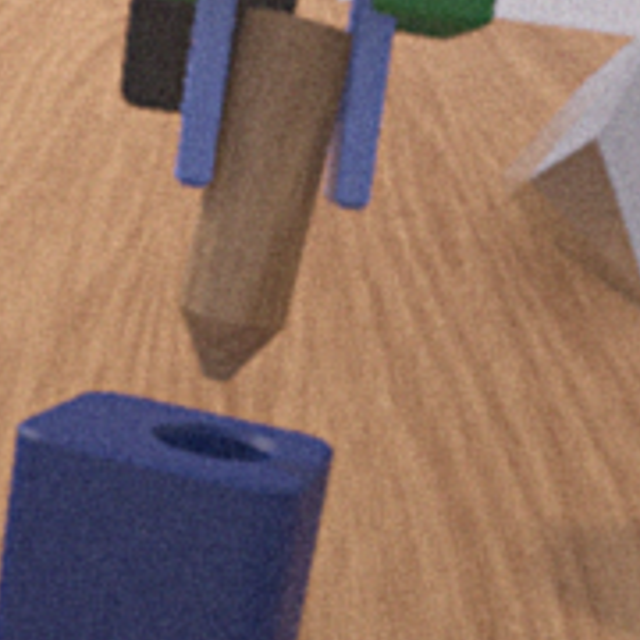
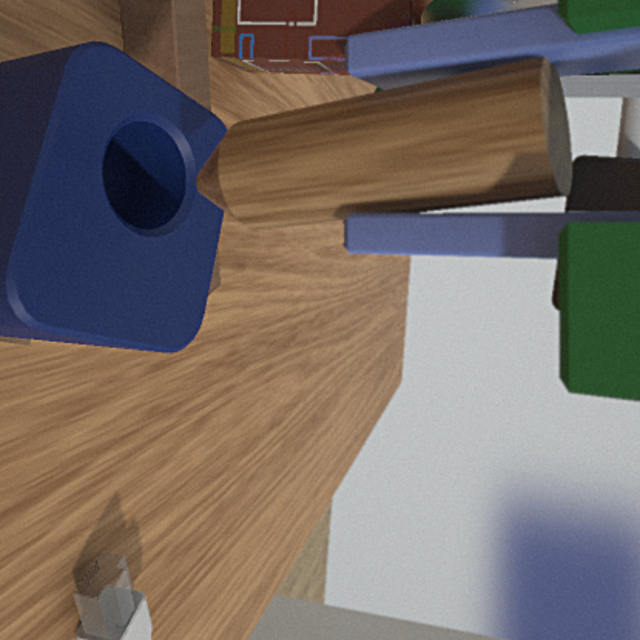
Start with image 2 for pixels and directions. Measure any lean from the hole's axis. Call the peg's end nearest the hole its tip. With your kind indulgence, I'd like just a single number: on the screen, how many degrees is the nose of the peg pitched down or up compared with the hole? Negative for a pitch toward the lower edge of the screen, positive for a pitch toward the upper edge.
-4°

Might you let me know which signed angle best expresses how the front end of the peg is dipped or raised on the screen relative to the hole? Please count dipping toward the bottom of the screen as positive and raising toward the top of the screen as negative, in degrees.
+4°

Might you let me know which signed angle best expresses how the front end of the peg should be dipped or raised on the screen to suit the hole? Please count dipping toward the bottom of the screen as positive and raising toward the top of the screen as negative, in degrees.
-4°

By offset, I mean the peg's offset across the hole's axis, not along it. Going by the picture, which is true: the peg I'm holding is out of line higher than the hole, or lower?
lower

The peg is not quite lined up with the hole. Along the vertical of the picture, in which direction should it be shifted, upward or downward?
Upward

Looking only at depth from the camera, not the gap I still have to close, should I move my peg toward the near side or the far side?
Toward the near side.

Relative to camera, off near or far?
Far
